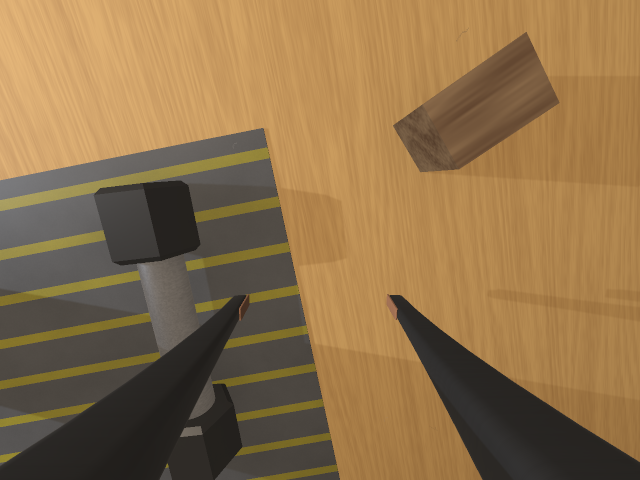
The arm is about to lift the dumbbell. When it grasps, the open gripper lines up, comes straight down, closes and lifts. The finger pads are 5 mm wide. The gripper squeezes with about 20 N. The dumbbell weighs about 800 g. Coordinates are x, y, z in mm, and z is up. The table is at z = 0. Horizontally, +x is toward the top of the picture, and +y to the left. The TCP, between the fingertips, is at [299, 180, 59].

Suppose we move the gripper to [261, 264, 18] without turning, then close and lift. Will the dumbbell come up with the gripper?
Yes.

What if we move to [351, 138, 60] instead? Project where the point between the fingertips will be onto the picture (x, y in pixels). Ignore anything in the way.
[418, 182]

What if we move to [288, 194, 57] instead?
[287, 321]

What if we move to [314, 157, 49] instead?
[365, 261]
